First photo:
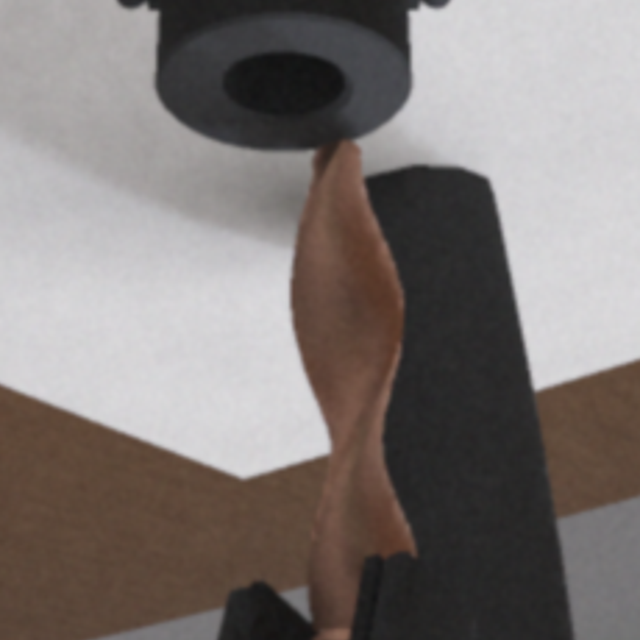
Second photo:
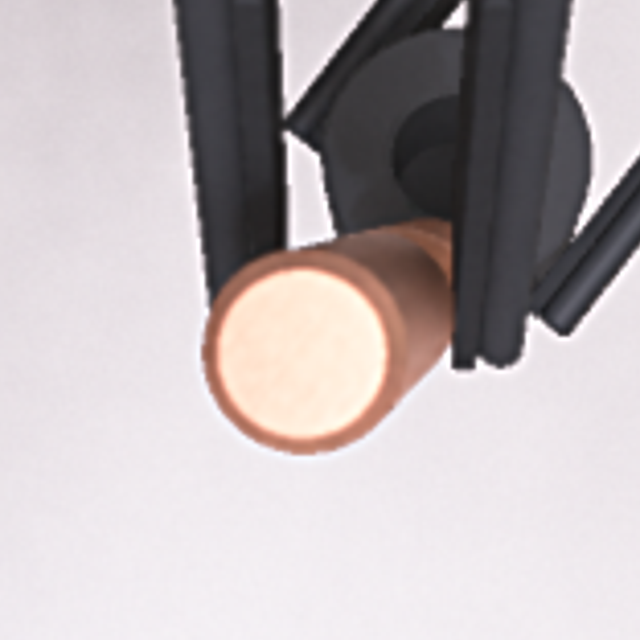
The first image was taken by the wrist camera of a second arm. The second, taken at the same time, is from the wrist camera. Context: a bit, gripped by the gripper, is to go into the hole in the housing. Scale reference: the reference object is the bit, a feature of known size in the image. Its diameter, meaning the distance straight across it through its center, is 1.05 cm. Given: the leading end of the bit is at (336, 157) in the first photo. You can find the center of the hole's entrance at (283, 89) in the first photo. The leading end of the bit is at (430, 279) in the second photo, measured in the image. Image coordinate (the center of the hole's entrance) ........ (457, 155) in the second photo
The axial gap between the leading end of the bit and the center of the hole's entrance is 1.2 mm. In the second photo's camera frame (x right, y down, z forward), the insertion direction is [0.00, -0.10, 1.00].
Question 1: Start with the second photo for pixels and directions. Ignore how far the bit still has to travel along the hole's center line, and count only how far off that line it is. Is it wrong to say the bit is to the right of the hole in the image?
Yes

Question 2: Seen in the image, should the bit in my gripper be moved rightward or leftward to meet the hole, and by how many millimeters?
Rightward, 2.2 mm

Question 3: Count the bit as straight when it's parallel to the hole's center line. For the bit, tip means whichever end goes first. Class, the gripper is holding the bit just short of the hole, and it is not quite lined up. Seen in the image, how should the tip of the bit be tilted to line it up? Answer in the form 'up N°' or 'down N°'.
down 12°

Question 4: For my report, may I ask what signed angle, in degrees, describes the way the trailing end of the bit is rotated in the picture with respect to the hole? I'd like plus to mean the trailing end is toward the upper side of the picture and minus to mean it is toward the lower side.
-12°

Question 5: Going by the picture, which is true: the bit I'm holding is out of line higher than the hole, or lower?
lower

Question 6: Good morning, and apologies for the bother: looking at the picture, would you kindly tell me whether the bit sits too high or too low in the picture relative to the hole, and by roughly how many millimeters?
Too low, by 10.9 mm

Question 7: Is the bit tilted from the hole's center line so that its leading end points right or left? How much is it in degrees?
Right, 5 degrees

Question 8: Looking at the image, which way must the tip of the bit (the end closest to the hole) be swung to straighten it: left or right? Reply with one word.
left

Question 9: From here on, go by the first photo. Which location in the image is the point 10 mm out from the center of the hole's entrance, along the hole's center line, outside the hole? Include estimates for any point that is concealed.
(283, 188)

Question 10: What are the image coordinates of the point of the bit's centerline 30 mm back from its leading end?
(358, 477)

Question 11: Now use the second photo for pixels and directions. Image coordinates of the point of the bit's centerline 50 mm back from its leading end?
(364, 317)

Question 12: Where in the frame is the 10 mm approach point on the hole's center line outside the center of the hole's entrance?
(458, 129)

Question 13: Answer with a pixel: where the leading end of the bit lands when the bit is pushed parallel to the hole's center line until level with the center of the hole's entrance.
(430, 282)

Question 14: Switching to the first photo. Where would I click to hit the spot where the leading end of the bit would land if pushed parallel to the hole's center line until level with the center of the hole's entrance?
(335, 146)

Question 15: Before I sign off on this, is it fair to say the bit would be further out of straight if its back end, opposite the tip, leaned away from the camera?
Yes

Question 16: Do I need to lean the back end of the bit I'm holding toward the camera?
Yes.
